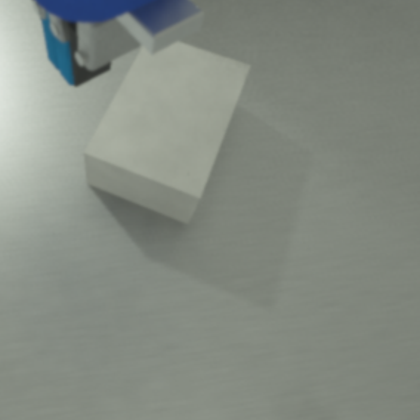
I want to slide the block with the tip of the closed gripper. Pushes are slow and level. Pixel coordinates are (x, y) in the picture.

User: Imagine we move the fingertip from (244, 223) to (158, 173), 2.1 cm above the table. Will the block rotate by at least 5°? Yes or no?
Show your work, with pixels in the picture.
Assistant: In the picture, it goes mostly left.
The center of mass is at (168, 124). Projected to the push's height, it's at (169, 120).
The push's line passes below the center of mass.
Pushing left, below the center of mass, turns it clockwise.
Answer: Yes
